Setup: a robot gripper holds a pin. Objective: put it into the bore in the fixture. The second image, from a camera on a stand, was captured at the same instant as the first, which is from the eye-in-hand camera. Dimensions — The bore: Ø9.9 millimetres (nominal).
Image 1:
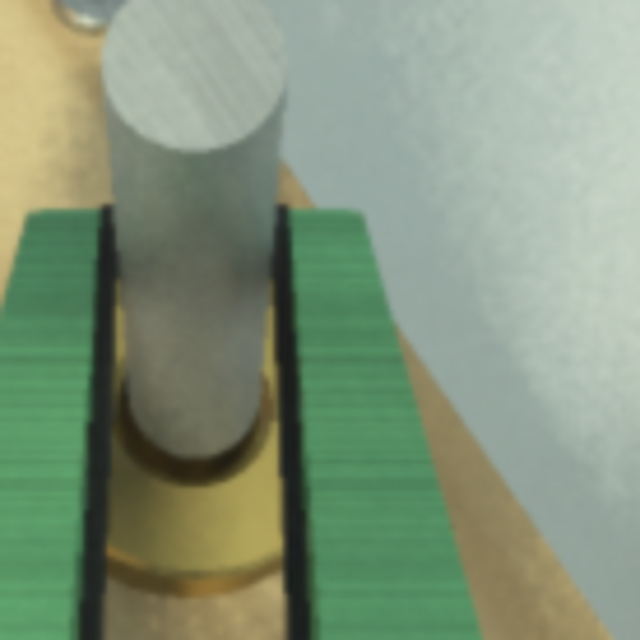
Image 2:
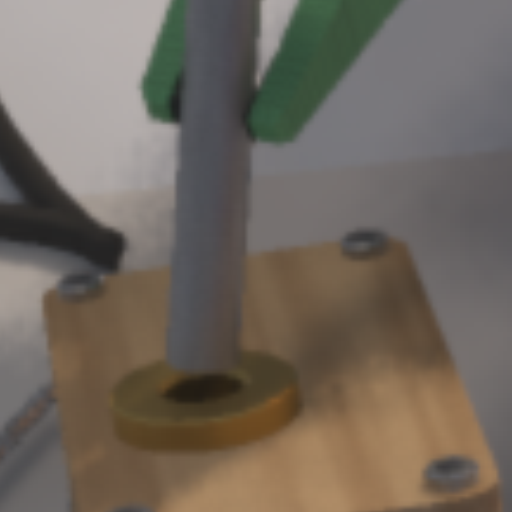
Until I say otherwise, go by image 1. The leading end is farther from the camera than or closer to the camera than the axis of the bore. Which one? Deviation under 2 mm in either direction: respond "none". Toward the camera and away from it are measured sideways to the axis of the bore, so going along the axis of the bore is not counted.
none

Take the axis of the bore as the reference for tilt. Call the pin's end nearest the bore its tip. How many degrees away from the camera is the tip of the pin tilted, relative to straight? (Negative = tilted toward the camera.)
10°

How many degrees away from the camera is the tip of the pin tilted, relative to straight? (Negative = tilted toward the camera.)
10°

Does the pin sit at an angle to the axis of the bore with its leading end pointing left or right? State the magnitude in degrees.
right, 5°
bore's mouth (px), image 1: (190, 404)
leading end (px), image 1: (194, 389)
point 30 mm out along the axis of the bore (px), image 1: (257, 212)
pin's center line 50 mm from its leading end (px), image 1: (194, 148)
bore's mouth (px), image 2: (203, 384)
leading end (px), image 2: (201, 361)
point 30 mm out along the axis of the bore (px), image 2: (172, 153)
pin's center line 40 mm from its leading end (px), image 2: (221, 42)
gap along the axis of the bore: 2.9 mm
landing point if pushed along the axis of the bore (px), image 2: (204, 384)
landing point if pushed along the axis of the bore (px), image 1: (188, 406)
